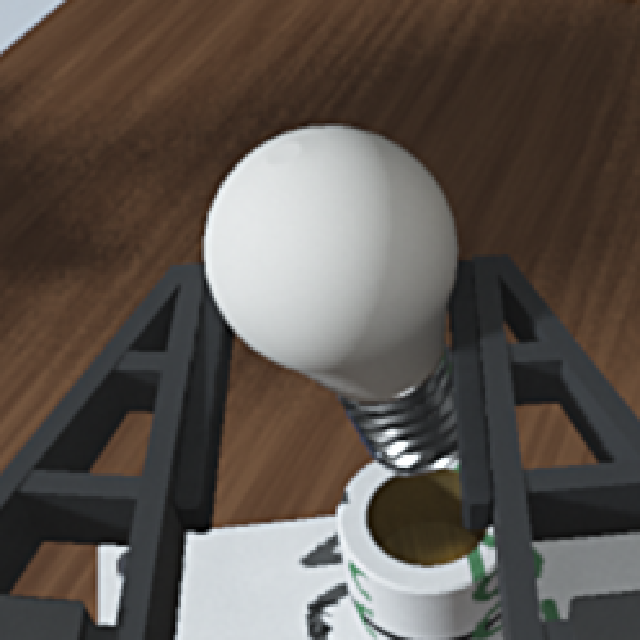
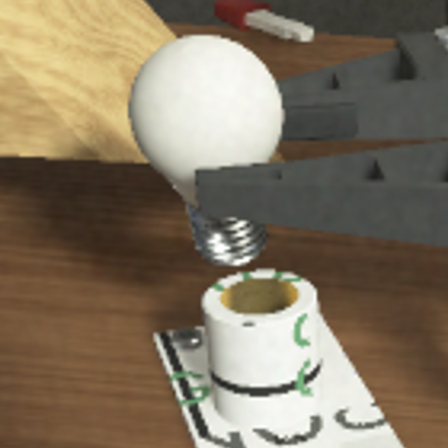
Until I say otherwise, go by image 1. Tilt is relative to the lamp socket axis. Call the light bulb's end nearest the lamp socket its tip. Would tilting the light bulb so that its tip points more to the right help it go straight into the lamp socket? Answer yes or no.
no

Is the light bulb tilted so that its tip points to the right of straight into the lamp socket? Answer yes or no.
yes

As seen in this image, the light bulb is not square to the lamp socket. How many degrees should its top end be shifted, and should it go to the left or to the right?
17 degrees, to the right

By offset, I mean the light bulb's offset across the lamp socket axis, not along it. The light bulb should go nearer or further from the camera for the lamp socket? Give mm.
Nearer, 4 mm.

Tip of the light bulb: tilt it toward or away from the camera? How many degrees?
Away, 5°

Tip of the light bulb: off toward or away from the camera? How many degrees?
Toward, 5°
